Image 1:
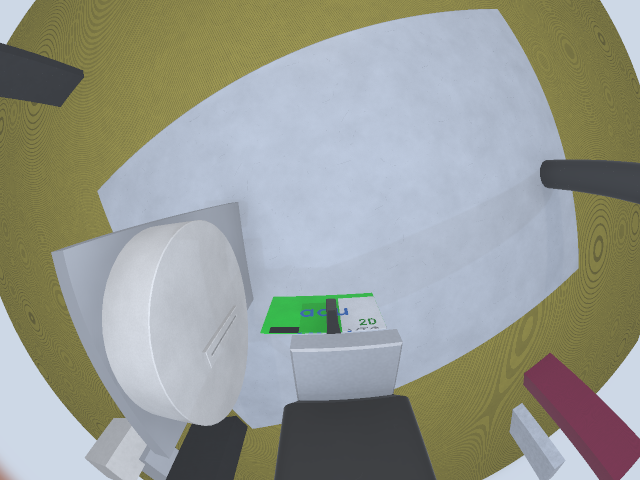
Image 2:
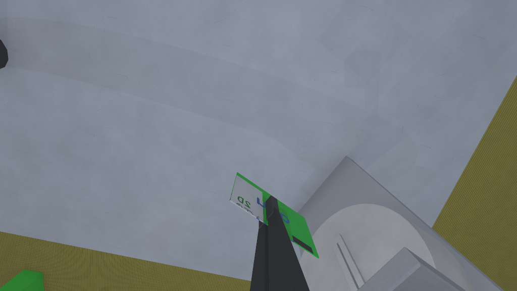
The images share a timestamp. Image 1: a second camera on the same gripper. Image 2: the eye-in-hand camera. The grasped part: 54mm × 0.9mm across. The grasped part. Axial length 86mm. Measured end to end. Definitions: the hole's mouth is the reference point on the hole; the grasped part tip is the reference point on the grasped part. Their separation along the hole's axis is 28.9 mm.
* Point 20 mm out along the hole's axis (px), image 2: x=328, y=255
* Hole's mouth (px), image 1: x=225, y=333
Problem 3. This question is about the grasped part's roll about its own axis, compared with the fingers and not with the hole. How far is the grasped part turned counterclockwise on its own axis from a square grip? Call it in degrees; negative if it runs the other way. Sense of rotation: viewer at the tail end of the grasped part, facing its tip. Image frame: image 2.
0
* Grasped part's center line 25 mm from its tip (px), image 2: x=289, y=221
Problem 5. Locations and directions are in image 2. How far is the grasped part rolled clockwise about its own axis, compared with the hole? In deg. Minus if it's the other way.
-2
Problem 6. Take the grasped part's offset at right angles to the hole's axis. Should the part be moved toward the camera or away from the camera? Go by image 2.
toward the camera
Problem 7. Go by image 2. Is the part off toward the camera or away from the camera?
away from the camera
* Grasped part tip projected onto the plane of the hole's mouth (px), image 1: x=232, y=313
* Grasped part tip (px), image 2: x=310, y=235
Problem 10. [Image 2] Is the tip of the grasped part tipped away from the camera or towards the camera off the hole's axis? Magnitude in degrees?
1 degree away
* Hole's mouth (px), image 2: x=347, y=266
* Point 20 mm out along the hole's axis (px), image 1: x=250, y=333
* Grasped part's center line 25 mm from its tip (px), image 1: x=299, y=312
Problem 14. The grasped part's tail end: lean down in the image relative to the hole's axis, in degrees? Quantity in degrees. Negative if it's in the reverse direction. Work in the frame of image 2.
-2
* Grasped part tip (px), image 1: x=267, y=313
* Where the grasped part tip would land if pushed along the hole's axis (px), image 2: x=335, y=250
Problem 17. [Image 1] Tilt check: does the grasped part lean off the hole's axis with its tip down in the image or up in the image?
Up
